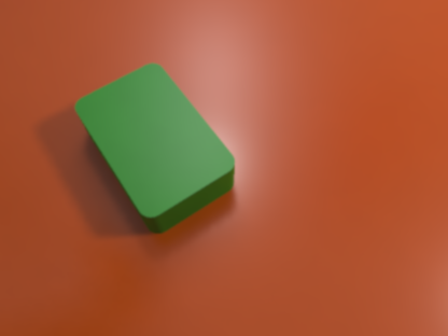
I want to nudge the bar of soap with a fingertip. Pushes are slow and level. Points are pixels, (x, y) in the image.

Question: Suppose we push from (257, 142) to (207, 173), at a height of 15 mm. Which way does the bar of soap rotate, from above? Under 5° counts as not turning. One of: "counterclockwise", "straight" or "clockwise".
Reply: clockwise
